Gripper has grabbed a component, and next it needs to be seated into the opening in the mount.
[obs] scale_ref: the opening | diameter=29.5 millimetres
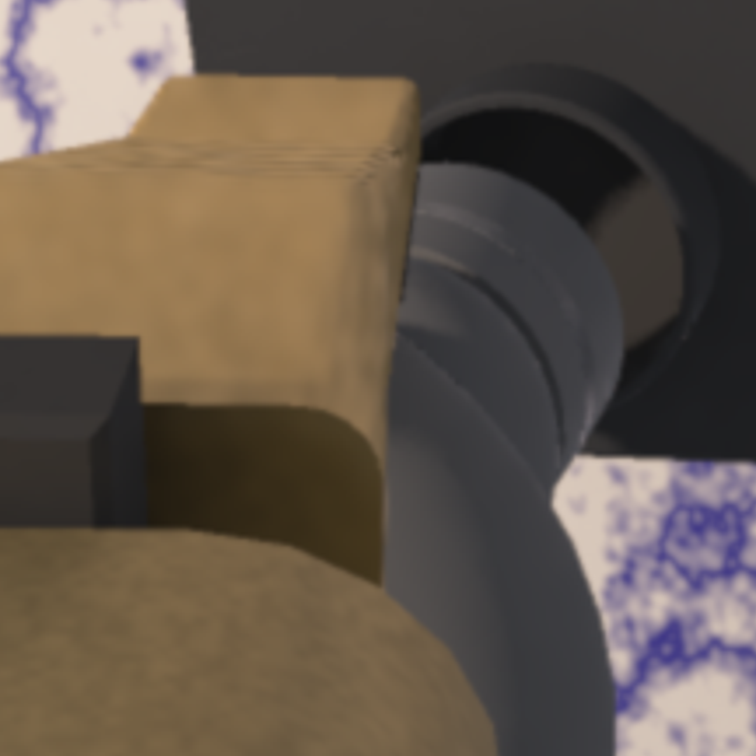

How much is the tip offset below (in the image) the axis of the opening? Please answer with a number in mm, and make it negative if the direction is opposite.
0.9
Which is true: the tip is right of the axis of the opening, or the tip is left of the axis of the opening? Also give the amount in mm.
1.8 mm left
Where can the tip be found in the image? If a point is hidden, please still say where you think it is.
(468, 314)
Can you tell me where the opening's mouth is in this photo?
(525, 261)
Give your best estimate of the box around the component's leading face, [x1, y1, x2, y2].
[323, 167, 619, 456]
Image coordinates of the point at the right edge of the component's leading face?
(619, 332)
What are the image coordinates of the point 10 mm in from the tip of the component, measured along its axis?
(430, 360)
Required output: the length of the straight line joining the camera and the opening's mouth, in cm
20.3 cm
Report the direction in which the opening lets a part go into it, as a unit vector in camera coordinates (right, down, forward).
[0.29, -0.28, 0.92]
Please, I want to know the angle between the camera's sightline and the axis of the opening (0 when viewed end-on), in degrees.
28
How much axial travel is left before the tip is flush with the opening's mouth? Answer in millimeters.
10.8 mm
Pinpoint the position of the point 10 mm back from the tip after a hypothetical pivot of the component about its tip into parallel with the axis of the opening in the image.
(430, 360)
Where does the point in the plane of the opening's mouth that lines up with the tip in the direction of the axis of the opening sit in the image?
(505, 268)
